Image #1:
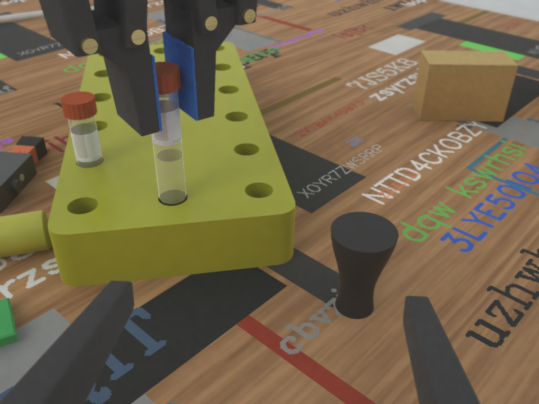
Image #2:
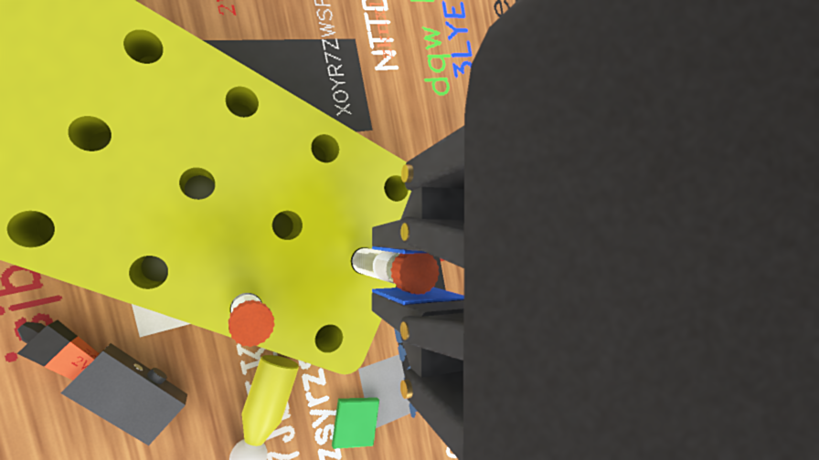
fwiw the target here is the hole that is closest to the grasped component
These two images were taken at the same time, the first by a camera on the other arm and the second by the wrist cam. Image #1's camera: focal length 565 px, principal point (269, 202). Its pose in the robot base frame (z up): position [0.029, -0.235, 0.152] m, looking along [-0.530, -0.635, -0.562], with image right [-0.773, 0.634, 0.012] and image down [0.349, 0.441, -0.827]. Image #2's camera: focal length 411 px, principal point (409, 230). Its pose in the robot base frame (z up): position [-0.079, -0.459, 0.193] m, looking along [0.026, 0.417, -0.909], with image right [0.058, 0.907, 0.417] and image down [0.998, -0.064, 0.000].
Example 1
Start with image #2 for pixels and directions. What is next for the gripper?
It's lined up and straight, so guide it straight in.
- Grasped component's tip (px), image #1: (172, 197)
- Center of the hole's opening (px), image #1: (172, 197)
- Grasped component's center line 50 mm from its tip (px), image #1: (160, 79)
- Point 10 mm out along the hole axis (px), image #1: (170, 176)
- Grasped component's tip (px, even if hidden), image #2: (364, 260)
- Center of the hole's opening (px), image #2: (363, 260)
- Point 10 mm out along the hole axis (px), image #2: (371, 262)
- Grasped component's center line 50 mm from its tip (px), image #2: (414, 271)
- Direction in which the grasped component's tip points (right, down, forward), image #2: [-0.42, 0.00, 0.91]
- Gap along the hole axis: 0.2 mm
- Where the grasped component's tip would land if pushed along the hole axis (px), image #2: (363, 260)
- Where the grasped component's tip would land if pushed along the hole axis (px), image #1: (172, 197)
